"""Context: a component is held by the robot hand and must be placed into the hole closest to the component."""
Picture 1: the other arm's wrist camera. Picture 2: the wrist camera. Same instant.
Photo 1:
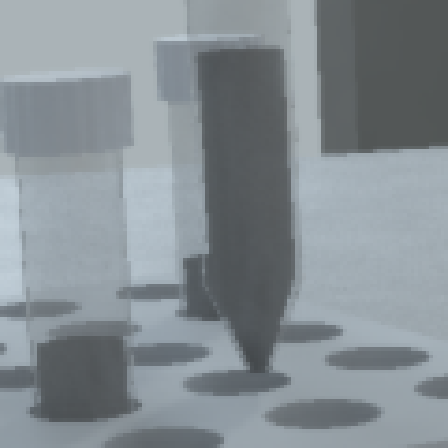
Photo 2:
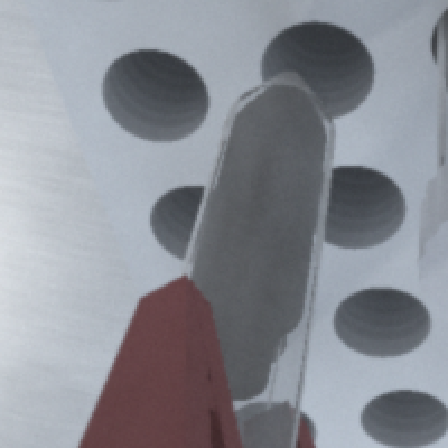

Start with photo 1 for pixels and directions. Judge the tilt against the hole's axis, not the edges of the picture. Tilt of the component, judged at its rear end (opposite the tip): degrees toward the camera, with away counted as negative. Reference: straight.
2°

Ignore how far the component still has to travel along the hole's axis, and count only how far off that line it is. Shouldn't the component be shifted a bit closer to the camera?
Yes

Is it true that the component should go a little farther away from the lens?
No

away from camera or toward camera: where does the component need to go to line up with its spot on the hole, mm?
toward camera, 2.1 mm

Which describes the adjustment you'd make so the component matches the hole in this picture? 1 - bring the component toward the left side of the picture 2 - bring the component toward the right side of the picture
1
